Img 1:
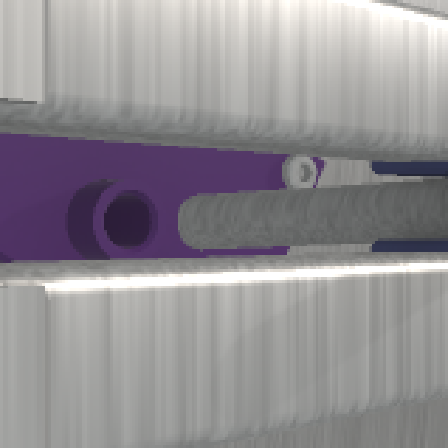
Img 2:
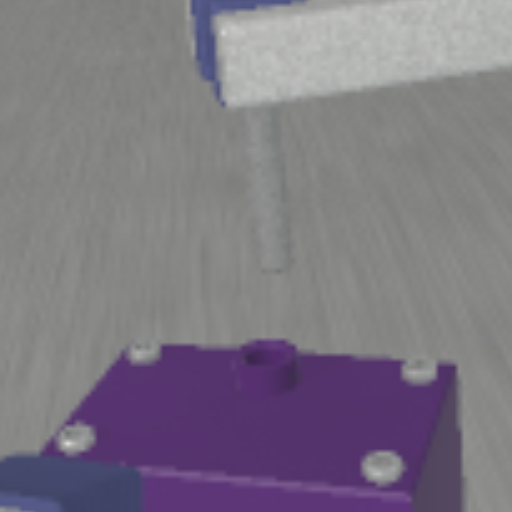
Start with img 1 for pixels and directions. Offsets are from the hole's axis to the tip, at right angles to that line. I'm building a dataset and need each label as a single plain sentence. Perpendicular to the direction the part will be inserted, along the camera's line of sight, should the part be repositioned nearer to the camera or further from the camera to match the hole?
It should be repositioned further from the camera.
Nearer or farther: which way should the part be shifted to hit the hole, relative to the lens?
Farther
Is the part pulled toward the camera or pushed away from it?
pulled
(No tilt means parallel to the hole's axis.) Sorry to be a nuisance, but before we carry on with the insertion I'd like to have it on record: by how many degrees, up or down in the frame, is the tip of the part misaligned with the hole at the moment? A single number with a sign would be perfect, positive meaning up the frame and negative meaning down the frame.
-2°
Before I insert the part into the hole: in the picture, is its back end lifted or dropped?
Lifted
